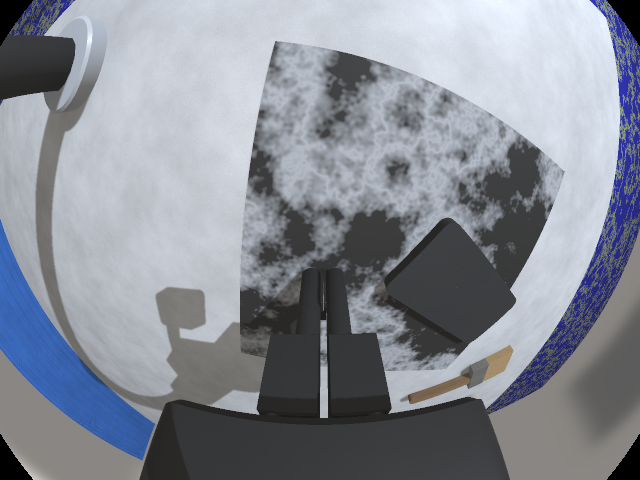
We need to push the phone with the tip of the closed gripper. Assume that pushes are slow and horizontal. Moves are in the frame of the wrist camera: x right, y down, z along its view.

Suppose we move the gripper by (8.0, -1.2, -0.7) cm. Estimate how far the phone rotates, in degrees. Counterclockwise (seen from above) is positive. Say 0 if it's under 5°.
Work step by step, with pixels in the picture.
The push goes from (323, 276) to (430, 258).
In the picture, it goes mostly right.
The center of mass is at (464, 295).
The push's line passes above the center of mass.
Pushing right, above the center of mass, turns it clockwise.
Answer: -13

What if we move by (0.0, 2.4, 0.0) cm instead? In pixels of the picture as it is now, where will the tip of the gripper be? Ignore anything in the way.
(323, 308)

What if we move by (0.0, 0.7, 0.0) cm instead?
(323, 285)

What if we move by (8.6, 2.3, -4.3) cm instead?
(459, 318)

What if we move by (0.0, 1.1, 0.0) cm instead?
(323, 290)
